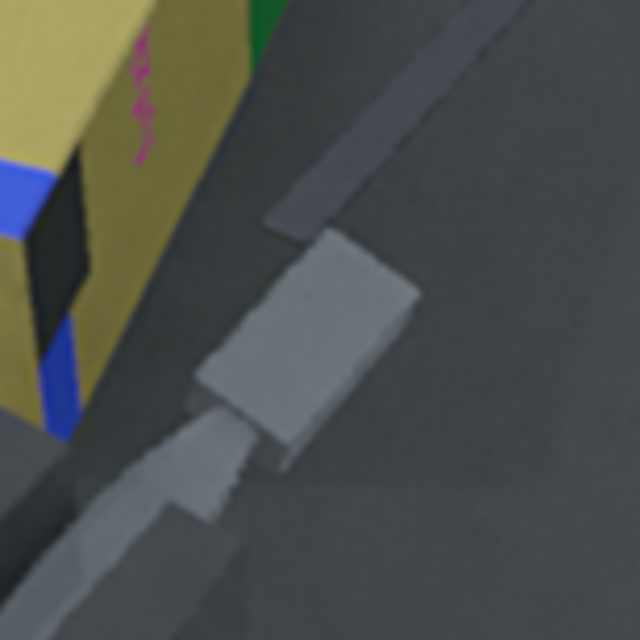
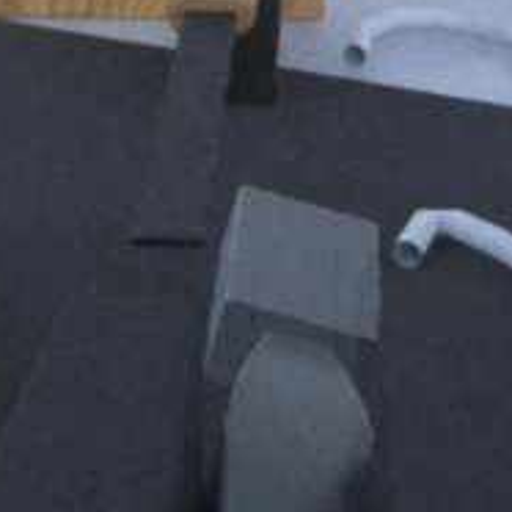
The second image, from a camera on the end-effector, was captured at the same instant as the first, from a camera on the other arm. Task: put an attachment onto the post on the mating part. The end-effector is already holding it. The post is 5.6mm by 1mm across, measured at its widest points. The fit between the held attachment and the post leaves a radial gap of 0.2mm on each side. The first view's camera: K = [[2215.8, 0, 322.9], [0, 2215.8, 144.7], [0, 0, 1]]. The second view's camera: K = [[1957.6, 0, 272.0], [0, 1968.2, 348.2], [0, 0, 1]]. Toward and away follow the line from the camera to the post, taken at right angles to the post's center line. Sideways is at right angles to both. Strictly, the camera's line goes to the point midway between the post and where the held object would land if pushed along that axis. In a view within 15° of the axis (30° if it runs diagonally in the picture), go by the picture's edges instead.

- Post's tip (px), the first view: (283, 236)
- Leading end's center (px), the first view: (368, 274)
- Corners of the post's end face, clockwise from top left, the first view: (259, 220), (307, 244), (307, 251), (259, 227)
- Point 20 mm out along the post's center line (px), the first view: (157, 373)
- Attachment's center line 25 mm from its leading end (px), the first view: (209, 457)
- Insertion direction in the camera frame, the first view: [0.55, -0.58, 0.60]
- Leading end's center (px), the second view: (298, 237)
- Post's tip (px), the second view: (167, 241)
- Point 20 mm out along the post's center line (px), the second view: (146, 353)
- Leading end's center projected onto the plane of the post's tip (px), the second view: (298, 236)
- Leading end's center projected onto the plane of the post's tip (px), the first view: (370, 273)
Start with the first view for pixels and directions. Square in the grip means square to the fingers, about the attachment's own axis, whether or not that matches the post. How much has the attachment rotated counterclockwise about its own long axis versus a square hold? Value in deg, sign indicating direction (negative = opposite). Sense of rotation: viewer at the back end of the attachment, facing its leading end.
-15
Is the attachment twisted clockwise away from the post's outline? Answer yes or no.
Yes
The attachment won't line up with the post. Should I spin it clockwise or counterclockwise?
Spin it 15° counterclockwise.
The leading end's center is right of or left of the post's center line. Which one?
Right
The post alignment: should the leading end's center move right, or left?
Left
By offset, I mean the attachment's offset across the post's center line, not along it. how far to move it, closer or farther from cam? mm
farther, 5.0 mm
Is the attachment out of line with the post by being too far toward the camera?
Yes
